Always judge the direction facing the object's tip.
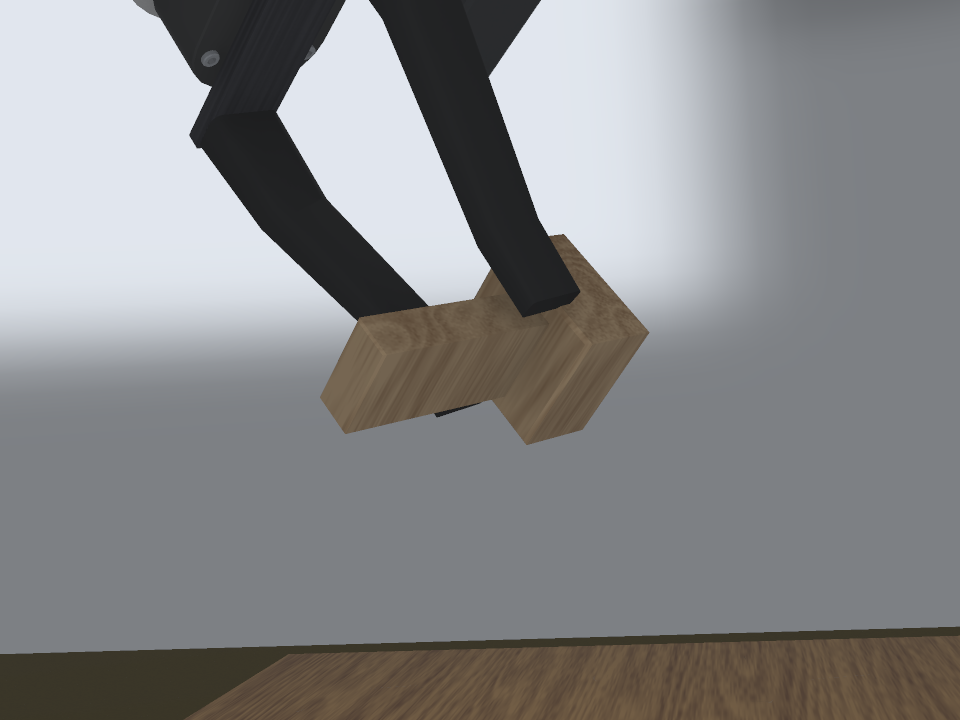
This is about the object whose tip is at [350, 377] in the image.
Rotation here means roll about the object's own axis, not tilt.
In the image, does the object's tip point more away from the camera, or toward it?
toward
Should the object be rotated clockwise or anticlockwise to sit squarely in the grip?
clockwise
